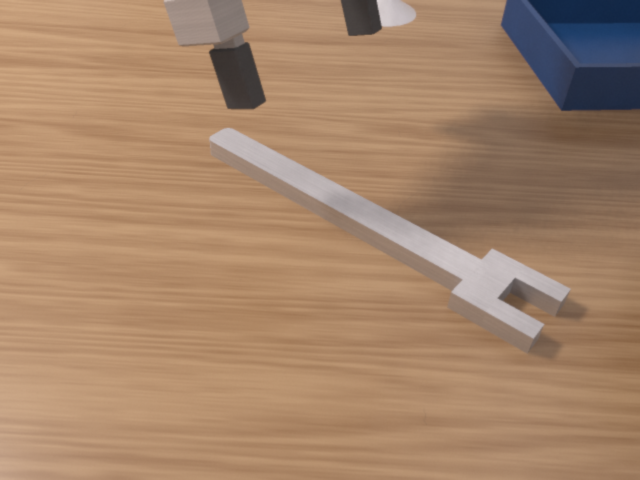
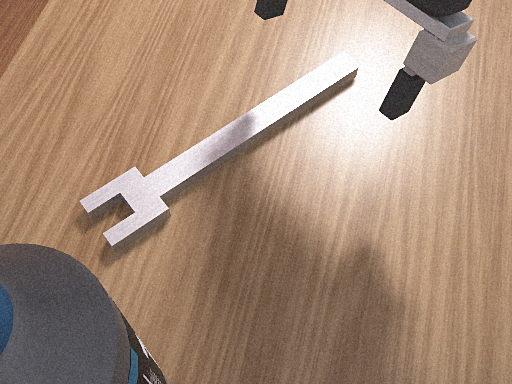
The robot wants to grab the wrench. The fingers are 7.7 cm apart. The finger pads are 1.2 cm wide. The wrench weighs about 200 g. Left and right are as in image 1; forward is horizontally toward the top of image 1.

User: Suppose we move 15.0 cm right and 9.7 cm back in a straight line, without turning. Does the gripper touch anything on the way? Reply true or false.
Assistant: true
